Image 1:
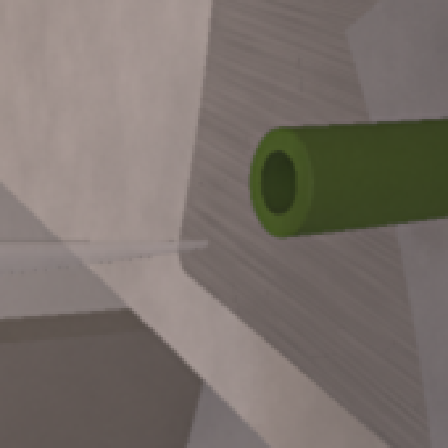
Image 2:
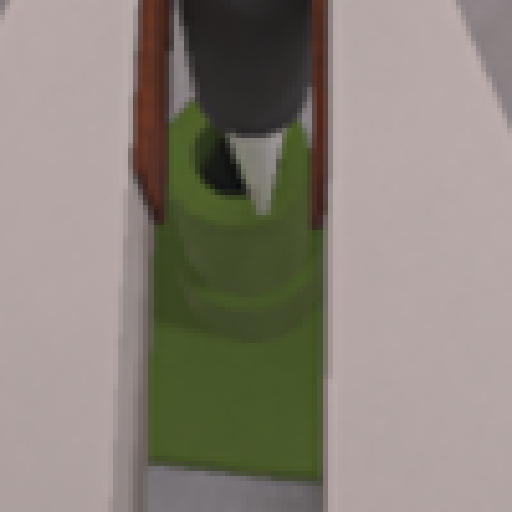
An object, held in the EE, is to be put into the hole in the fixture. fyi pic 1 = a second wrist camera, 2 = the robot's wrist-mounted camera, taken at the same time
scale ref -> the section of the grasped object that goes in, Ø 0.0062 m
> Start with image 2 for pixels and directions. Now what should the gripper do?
Move the object 3.4 mm left and 9.8 mm up in the image. Then push it straight in.
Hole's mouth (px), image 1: [278, 182]
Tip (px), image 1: [205, 243]
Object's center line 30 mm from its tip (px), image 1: [10, 257]
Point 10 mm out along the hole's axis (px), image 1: [226, 186]
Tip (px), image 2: [262, 208]
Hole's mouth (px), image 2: [236, 155]
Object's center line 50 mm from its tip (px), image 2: [251, 82]
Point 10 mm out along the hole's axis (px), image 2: [233, 135]
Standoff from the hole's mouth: 18.4 mm
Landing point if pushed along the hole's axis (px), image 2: [264, 240]
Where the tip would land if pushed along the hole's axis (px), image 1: [305, 233]
